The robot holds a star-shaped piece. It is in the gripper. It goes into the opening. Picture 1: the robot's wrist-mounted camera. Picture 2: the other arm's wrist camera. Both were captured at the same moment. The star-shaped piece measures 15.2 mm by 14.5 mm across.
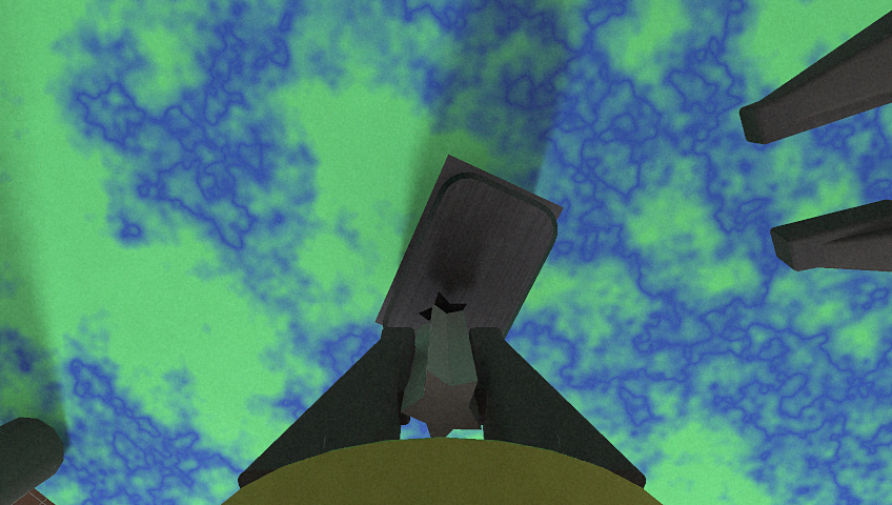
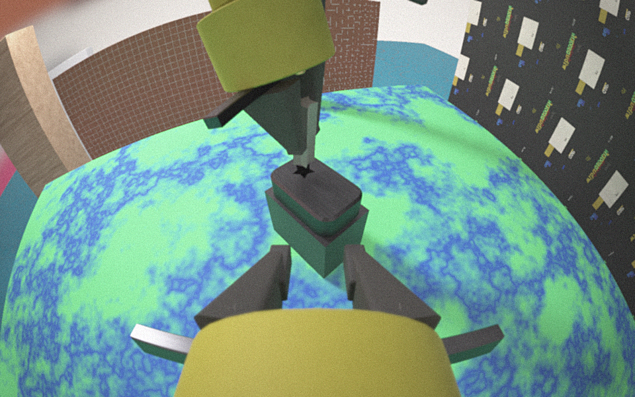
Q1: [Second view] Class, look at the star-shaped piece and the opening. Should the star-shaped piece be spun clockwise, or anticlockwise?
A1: clockwise
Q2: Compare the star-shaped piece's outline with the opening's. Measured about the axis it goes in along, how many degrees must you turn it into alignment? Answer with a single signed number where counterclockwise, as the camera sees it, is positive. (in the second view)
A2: -11 degrees
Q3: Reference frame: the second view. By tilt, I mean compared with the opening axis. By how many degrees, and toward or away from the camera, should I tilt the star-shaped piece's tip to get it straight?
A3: 3 degrees, toward the camera.
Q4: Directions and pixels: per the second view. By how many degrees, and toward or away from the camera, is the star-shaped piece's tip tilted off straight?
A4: 3 degrees, away from the camera.
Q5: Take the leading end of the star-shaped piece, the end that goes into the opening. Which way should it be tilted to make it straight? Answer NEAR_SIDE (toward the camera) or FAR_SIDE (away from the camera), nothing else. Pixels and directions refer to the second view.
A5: NEAR_SIDE
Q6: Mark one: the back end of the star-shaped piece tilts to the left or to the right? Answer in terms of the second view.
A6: right
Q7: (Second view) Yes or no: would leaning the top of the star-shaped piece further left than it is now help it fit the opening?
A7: yes
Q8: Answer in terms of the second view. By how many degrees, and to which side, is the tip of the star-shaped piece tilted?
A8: 3° to the left
